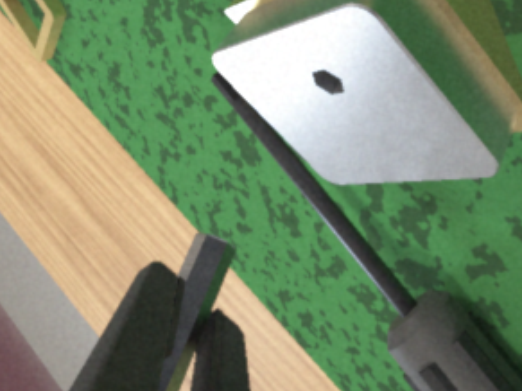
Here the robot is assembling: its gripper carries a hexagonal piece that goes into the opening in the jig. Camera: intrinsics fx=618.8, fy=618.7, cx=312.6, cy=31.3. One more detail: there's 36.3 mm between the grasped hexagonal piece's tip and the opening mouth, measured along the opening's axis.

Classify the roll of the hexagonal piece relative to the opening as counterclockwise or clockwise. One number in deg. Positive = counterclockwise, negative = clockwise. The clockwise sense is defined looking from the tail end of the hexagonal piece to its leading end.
1.5

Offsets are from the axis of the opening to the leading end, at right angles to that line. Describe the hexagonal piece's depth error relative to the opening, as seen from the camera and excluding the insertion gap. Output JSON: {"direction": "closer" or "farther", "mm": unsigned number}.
{"direction": "farther", "mm": 4}

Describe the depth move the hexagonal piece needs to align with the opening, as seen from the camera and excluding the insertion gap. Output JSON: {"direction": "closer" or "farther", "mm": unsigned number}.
{"direction": "closer", "mm": 4}

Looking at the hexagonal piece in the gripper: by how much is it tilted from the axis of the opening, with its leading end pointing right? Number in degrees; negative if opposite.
-9.6

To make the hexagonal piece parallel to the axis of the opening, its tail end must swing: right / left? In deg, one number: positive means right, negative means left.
-9.6

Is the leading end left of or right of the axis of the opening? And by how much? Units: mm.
left, 2 mm

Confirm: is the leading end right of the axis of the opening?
no

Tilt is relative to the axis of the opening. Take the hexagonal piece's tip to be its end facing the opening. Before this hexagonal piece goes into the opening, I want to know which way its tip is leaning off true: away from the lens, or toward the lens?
Toward the lens

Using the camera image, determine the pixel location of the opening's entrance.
[327, 82]

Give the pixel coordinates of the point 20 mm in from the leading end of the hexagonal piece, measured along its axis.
[164, 364]

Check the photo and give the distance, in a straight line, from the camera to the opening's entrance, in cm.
12.4 cm

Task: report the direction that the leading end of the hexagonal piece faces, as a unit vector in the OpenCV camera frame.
[0.34, -0.81, 0.48]

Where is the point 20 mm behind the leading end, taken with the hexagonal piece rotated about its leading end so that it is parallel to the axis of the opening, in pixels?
[145, 354]

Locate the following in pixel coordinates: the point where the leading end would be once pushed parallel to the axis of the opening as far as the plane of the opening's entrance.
[313, 86]
